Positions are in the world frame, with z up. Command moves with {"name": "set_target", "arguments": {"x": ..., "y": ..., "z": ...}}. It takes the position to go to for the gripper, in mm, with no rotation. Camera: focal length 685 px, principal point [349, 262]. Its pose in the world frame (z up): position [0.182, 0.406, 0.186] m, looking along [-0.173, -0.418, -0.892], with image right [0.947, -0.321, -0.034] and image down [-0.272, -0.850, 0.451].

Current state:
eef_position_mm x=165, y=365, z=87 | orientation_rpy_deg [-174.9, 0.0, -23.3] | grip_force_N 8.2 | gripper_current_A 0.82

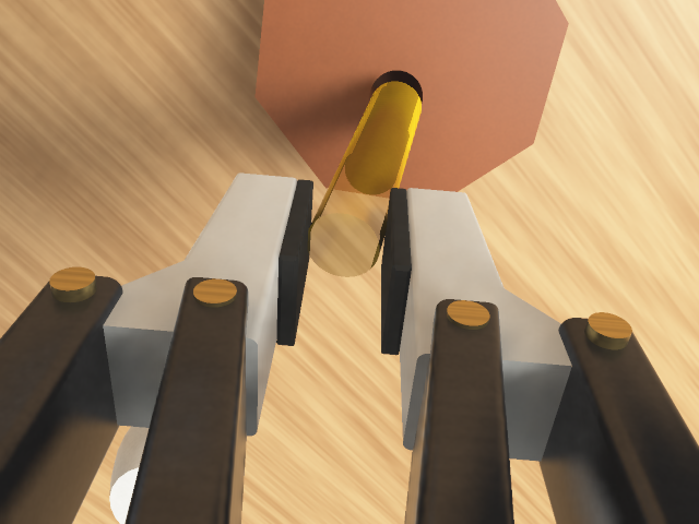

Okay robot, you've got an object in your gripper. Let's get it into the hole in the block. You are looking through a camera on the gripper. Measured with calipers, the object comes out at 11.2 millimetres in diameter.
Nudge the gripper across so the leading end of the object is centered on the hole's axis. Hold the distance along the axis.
{"name": "set_target", "arguments": {"x": 165, "y": 365, "z": 87}}

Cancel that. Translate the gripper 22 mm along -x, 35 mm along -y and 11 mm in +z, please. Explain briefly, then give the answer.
Now at x=165, y=365, z=87
Move by x=-22, y=-35, z=11
x: 165 - 22 = 143
y: 365 - 35 = 330
z: 87 + 11 = 98
=> {"name": "set_target", "arguments": {"x": 143, "y": 330, "z": 98}}

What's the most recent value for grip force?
8.2 N
